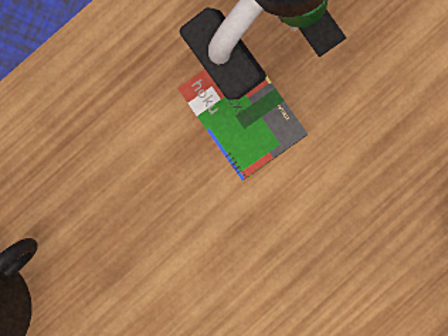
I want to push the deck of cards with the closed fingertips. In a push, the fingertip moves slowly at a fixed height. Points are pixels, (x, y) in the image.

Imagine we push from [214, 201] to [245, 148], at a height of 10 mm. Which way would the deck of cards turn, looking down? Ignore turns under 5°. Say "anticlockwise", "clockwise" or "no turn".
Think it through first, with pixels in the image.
In the image, it goes mostly up.
The center of mass is at [243, 111].
The push's line passes right of the center of mass.
Pushing up, right of the center of mass, turns it counterclockwise.
Answer: anticlockwise
